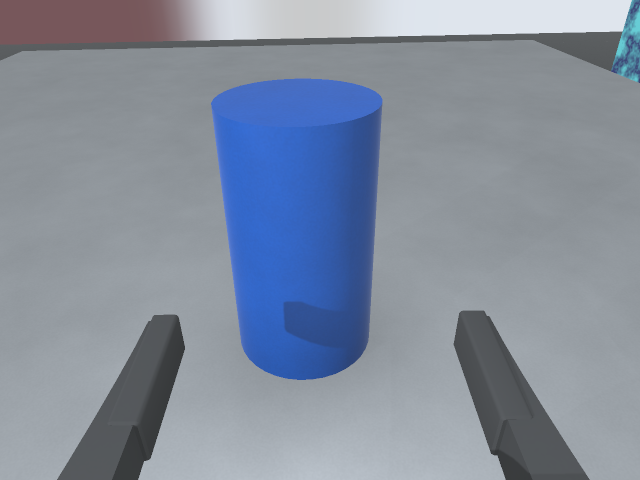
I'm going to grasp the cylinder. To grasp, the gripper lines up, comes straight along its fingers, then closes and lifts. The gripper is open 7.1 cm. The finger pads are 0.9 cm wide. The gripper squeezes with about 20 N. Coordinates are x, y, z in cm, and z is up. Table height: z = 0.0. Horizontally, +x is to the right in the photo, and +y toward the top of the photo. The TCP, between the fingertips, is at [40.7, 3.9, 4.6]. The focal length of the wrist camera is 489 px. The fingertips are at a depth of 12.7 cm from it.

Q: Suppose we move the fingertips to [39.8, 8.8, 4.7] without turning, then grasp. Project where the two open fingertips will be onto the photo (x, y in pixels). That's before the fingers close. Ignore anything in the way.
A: [188, 232] and [395, 229]

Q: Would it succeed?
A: Yes
